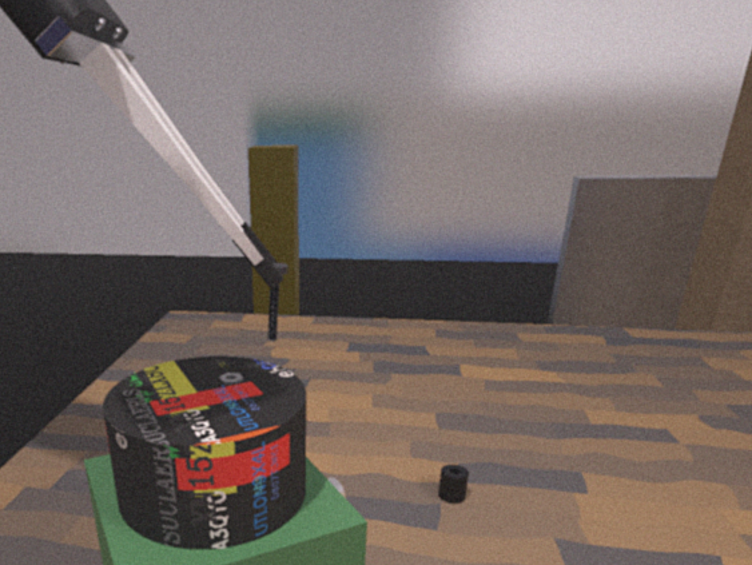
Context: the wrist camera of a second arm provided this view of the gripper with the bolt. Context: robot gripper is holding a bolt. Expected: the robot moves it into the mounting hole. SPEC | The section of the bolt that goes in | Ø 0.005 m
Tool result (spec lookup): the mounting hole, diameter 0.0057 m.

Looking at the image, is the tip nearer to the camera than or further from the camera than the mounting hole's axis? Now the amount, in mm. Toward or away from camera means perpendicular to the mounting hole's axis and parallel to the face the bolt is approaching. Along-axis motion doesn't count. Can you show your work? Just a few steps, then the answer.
Tip at [272, 340], mounting hole at [231, 377]
Gap along the axis ≈ 18.4 mm
Pushed straight in, it lands at [272, 373]
Its miss has a component of 2.0 px further from the camera
Scale that way ≈ 0.79 px/mm
Offset = 2.0 / 0.79 = 2.5 mm
So: 2.5 mm further

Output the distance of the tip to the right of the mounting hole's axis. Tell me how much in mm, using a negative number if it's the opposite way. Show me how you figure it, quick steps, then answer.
Tip at [272, 340], mounting hole at [231, 377]
Gap along the axis ≈ 18.4 mm
Pushed straight in, it lands at [272, 373]
Its miss has a component of 41.8 px to the right
Scale that way ≈ 1.95 px/mm
Offset = 41.8 / 1.95 = 21.4 mm
So: 21.4

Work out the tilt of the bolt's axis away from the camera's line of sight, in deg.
72

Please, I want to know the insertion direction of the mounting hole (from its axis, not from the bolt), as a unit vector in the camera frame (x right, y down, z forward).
[0.03, 0.90, 0.43]

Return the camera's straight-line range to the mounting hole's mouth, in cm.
31.4 cm

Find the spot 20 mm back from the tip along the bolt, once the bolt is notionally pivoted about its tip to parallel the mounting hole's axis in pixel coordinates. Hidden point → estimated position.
[271, 301]

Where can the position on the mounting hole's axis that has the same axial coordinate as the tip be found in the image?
[229, 343]
